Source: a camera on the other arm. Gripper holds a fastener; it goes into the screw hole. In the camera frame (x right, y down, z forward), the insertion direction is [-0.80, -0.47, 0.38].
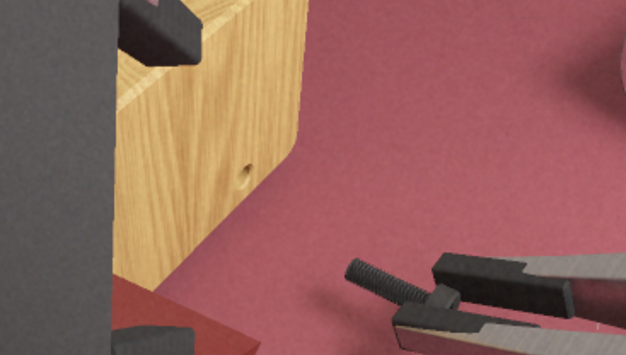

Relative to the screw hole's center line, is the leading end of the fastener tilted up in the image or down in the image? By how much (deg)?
2.8 deg down

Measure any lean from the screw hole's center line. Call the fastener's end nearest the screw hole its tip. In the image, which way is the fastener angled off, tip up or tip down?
Tip down

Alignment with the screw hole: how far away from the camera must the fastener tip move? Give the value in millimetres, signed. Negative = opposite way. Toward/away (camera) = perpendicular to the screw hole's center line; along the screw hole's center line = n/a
7

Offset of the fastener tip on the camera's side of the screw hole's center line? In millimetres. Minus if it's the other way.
7

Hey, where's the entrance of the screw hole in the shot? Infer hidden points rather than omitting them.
(244, 177)

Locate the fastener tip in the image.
(350, 268)

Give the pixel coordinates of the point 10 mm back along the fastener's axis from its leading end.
(388, 286)

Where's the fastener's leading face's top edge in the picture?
(356, 257)

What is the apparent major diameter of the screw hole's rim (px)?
24

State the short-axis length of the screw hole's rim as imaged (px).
10

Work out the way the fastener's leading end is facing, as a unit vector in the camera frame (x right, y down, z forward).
[-0.80, -0.42, 0.44]

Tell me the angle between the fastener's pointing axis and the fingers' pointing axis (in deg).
22.1

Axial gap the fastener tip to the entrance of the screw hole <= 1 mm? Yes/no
no

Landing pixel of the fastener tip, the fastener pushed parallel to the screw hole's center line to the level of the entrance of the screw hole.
(220, 198)
